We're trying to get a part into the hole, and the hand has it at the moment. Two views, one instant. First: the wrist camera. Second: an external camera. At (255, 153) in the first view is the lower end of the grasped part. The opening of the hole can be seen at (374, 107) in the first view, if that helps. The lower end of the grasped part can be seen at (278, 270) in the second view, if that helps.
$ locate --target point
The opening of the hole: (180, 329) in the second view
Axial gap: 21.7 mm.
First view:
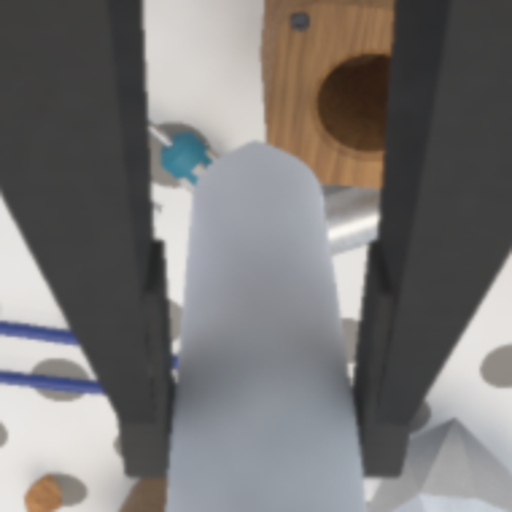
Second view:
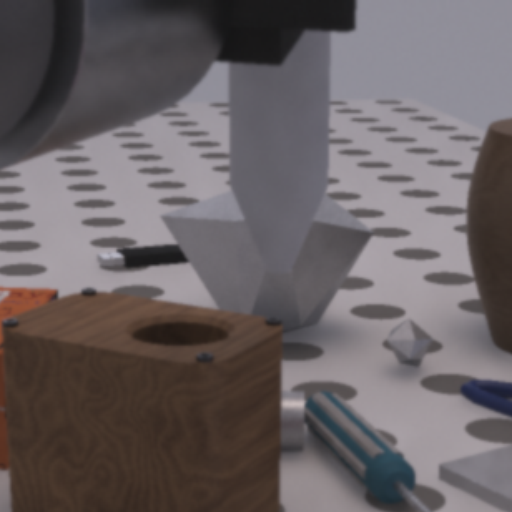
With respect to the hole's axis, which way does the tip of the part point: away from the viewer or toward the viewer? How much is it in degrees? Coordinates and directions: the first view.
2 degrees away
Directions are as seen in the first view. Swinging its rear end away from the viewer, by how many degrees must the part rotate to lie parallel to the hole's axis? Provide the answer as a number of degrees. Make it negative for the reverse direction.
2
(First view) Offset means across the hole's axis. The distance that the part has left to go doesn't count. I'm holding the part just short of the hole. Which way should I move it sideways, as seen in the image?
Right.
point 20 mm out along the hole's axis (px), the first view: (384, 141)
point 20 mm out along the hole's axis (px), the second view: (179, 266)
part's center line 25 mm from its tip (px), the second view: (279, 187)
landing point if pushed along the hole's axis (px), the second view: (277, 339)
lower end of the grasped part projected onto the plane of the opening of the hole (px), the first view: (254, 115)
